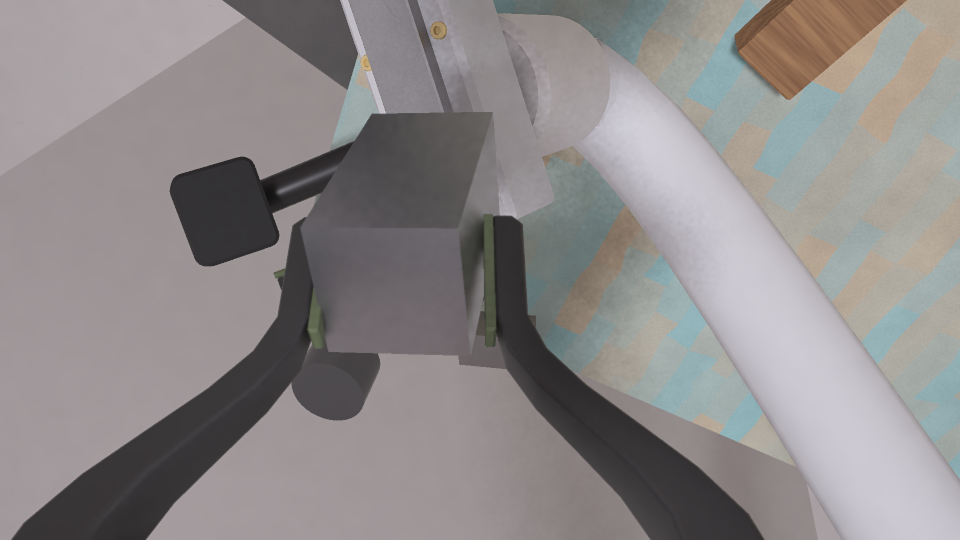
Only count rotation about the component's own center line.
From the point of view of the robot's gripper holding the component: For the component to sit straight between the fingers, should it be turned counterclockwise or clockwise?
clockwise
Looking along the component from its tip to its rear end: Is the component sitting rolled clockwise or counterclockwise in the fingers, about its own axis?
clockwise
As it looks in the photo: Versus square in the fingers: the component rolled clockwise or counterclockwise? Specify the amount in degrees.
4 degrees counterclockwise
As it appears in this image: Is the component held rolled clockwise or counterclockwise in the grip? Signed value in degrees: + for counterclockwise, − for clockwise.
4
